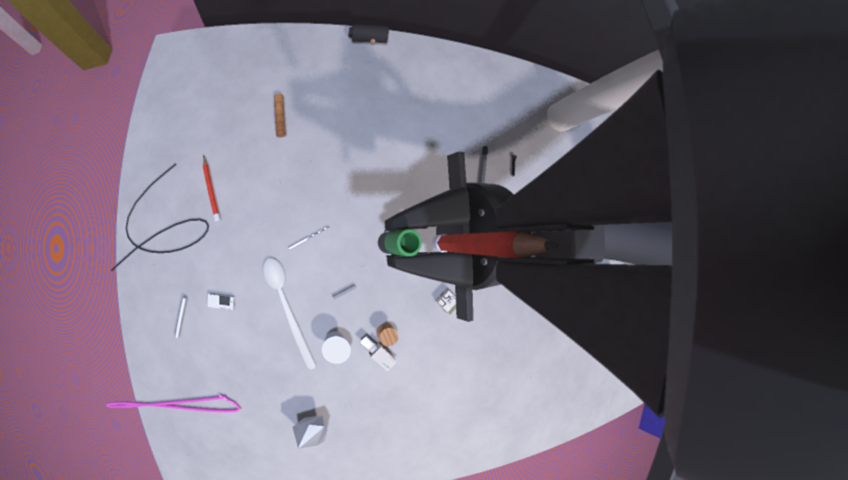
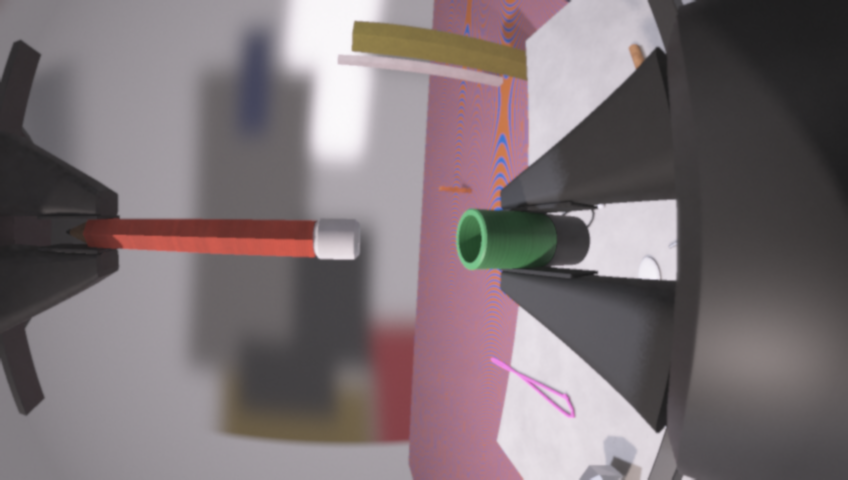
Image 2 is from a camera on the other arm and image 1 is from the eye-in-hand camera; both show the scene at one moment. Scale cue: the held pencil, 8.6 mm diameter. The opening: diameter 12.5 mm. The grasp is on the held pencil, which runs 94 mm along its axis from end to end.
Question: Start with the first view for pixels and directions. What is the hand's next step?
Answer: Tilt the held pencil's back end 11° away from the camera, pivoting on its leading end. Shift the held pencil 4 mm toward the camera. Then slide it straight in.

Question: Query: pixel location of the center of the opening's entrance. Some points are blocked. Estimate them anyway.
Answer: (409, 242)

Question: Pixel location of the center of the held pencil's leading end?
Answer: (439, 243)

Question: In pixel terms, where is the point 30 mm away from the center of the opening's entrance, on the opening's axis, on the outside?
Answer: (433, 242)

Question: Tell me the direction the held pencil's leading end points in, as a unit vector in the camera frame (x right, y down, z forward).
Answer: [-0.25, 0.00, 0.97]

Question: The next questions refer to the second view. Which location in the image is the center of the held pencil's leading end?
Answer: (359, 239)

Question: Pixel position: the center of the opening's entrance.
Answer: (469, 239)

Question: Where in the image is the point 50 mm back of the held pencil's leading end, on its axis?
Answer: (162, 234)

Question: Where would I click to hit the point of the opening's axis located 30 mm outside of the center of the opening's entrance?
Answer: (351, 237)

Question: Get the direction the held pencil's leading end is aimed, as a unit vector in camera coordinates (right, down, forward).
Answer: [0.99, 0.02, 0.17]

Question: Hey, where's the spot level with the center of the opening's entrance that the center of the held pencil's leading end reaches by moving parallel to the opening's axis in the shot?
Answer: (477, 240)

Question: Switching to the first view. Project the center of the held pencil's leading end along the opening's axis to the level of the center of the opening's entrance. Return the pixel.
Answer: (416, 242)

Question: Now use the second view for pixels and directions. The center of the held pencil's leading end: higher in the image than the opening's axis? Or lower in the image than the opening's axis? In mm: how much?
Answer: 0 mm
